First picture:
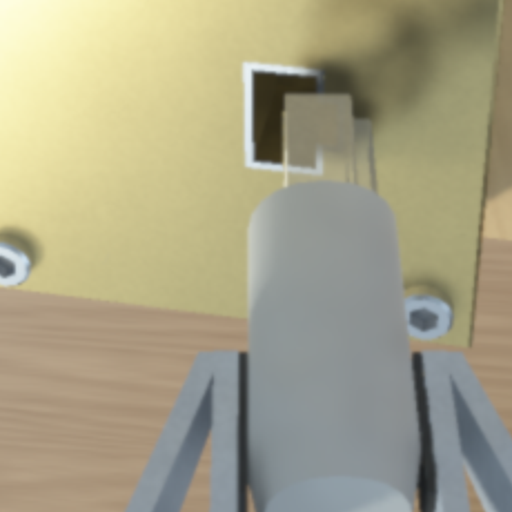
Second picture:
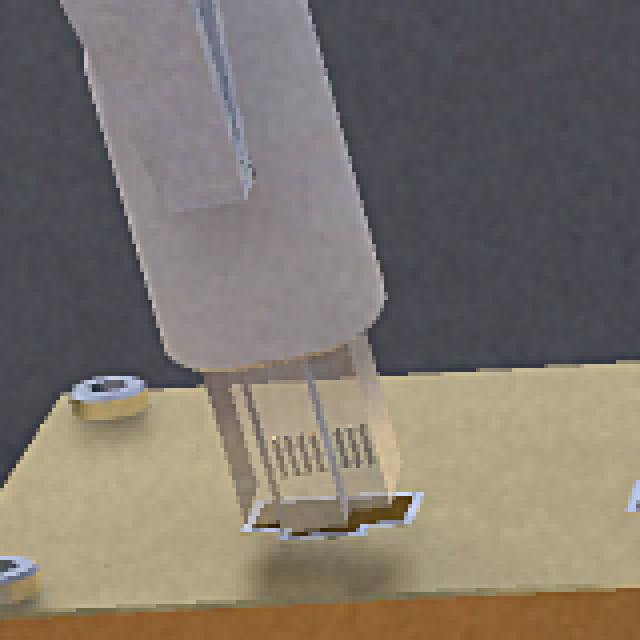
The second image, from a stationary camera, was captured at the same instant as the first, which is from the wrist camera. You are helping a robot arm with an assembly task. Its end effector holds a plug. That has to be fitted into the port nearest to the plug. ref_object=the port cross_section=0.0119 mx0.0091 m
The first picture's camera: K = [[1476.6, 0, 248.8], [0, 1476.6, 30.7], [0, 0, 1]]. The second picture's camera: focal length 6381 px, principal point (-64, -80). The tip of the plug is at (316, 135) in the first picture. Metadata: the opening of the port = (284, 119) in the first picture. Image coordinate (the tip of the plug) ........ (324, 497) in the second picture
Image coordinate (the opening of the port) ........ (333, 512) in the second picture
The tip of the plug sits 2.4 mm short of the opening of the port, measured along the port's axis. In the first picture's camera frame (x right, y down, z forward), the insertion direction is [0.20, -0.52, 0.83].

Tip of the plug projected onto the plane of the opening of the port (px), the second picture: (328, 527)

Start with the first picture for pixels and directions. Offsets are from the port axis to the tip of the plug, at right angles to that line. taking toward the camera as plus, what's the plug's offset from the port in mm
+1.0 mm

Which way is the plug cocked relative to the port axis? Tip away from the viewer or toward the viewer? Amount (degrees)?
Toward, 4°
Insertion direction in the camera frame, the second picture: [0.12, 0.97, 0.19]
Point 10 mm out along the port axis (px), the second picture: (319, 389)
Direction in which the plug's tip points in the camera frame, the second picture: [0.26, 0.90, 0.35]
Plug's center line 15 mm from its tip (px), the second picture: (277, 326)

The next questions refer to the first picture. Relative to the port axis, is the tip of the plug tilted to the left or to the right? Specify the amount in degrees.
Left, 12°

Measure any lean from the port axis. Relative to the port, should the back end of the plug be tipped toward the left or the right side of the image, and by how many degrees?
Toward the left side, 12 degrees
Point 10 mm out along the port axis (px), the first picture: (266, 176)
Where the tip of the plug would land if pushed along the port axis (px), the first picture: (319, 122)
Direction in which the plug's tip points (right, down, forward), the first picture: [0.00, -0.62, 0.79]
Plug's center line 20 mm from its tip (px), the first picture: (323, 281)

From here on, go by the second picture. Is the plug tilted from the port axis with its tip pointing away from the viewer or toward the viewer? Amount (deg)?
Away, 10°
